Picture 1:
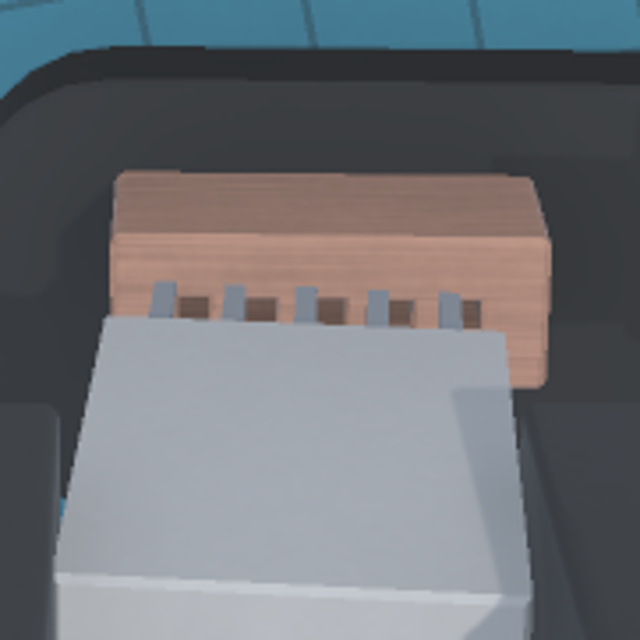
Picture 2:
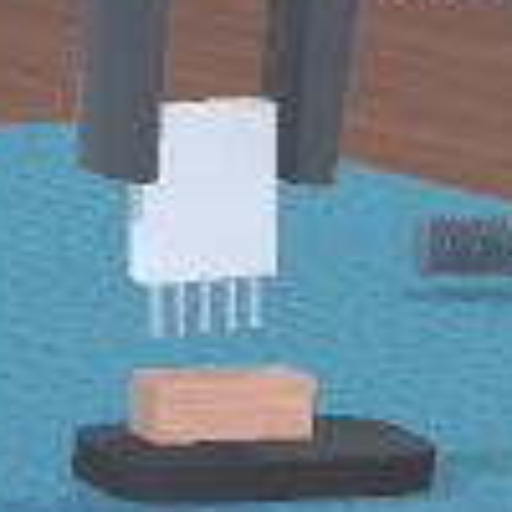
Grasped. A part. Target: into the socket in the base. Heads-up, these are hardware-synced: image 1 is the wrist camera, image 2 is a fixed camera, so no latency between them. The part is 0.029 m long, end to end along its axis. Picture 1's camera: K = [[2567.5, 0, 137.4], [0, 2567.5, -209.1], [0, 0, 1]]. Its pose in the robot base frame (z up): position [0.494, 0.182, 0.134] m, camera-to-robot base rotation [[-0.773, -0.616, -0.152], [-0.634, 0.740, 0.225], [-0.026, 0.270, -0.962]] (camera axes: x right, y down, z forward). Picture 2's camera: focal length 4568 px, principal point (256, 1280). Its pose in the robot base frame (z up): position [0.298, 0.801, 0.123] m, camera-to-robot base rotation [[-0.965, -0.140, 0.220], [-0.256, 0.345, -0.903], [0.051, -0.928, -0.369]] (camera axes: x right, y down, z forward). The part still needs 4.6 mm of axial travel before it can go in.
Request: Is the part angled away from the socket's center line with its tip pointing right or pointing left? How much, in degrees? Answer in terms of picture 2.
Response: 3° right
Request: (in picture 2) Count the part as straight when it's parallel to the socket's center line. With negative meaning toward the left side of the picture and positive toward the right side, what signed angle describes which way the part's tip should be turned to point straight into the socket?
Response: -3°
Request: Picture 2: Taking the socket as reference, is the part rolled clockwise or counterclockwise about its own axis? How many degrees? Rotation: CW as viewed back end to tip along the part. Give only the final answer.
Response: 0°
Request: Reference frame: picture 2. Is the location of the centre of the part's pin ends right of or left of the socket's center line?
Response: Left
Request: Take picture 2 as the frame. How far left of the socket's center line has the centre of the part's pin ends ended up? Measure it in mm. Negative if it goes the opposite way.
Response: 2.7
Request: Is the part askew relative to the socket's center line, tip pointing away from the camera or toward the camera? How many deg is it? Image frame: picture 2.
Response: 1° away
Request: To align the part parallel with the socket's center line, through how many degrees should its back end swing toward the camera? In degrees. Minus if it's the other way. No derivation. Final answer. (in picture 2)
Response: -1
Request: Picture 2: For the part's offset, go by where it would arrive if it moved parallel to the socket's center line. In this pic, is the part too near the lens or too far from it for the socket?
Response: Too far
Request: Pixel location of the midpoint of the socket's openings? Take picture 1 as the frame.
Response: (329, 314)
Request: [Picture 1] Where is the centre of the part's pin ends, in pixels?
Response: (306, 296)
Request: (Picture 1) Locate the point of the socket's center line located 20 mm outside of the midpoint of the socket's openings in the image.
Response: (350, 527)
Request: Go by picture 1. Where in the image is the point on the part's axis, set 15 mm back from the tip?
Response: (298, 452)
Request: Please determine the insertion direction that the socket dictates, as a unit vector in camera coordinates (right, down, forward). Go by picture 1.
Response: [0.03, -0.27, 0.96]
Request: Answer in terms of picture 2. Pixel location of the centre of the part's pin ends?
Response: (204, 332)
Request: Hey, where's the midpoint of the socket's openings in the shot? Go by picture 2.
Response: (223, 372)
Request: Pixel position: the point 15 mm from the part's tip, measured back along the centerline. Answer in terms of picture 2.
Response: (203, 215)
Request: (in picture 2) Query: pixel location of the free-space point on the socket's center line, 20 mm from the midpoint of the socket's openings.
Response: (231, 216)
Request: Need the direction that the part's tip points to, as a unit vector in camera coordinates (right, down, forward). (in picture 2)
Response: [0.01, 0.92, 0.39]
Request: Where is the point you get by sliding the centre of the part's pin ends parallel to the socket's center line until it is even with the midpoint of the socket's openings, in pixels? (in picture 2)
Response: (203, 367)
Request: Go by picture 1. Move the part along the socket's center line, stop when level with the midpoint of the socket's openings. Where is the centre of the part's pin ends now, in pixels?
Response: (303, 255)
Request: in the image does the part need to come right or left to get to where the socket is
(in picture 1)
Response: right
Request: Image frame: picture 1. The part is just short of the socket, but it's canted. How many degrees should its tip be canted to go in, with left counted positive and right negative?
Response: +3°
